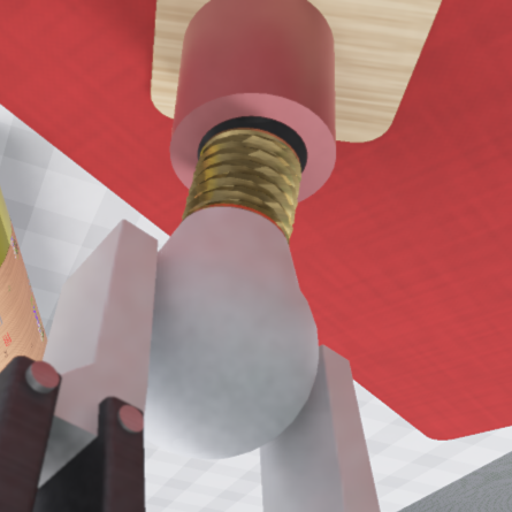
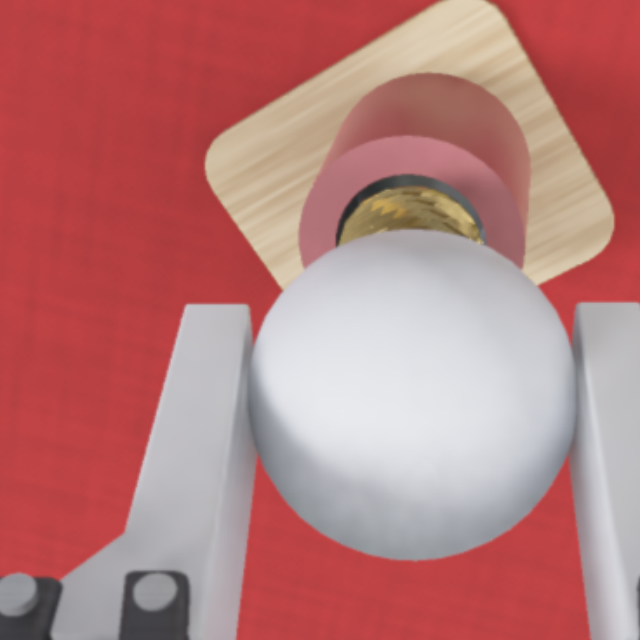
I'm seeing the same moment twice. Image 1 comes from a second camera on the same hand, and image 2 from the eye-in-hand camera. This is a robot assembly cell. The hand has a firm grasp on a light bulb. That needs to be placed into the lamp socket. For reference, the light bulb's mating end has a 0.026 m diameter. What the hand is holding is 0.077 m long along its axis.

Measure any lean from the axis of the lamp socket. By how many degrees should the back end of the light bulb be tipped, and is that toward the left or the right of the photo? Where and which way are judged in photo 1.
7°, toward the right.

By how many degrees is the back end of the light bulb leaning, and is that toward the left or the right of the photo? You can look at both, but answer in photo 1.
7°, toward the left.

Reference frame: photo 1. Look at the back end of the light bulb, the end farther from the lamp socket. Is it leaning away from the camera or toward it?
Toward it

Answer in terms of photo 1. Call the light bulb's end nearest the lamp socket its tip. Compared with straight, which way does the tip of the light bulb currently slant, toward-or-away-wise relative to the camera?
Away from the camera
